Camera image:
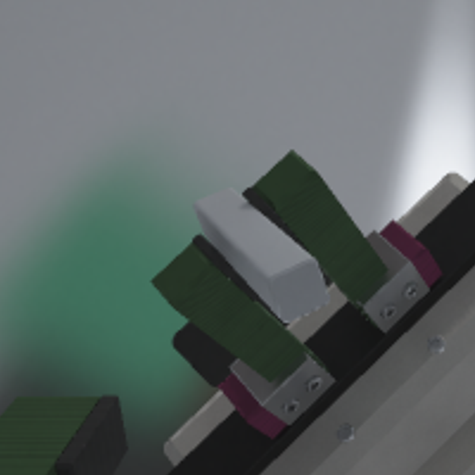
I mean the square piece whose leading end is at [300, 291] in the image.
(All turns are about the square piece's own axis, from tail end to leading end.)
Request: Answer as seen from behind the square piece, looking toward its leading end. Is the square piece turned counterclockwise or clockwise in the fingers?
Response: Counterclockwise
